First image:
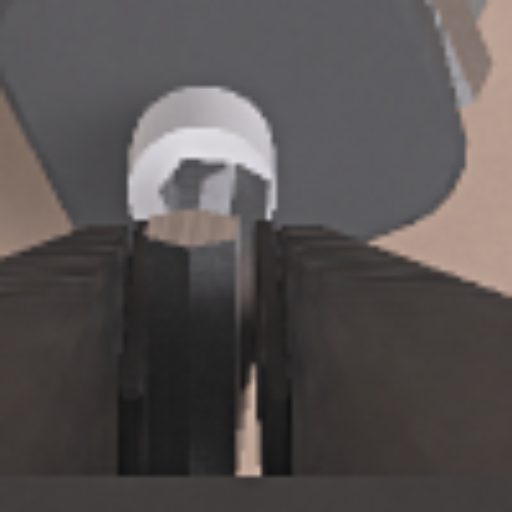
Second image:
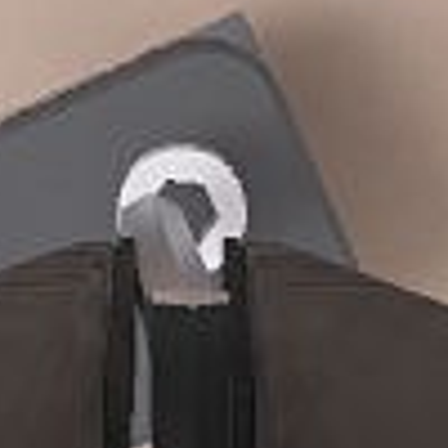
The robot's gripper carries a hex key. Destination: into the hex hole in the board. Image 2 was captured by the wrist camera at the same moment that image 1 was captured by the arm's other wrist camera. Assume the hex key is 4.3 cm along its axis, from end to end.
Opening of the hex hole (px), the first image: [201, 194]
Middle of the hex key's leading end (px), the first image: [237, 196]
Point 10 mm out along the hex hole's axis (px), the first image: [200, 259]
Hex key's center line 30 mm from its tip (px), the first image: [206, 391]
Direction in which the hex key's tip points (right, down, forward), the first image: [0.07, -0.37, 0.93]
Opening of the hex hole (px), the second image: [181, 214]
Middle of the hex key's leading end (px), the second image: [150, 223]
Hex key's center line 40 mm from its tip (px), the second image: [189, 340]
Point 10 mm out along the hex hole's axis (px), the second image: [183, 228]
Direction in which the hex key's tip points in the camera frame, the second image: [-0.07, -0.17, 0.98]
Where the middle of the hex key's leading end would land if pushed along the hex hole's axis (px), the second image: [150, 221]
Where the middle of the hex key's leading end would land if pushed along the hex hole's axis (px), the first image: [237, 186]
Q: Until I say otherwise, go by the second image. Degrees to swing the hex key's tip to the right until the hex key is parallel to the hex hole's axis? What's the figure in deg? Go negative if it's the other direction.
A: 4
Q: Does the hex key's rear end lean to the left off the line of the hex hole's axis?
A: No
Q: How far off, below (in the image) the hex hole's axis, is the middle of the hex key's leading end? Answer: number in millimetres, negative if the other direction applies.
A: 1
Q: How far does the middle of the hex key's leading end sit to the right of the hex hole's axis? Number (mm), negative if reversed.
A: -2
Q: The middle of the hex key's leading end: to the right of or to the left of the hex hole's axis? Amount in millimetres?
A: Left, 2 mm
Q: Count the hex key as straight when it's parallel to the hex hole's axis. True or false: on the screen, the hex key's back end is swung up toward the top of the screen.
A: False
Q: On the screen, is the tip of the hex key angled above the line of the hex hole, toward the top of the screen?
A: Yes
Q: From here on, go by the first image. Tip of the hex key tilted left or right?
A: Right
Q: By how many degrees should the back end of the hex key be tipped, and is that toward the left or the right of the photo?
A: 4°, toward the right.
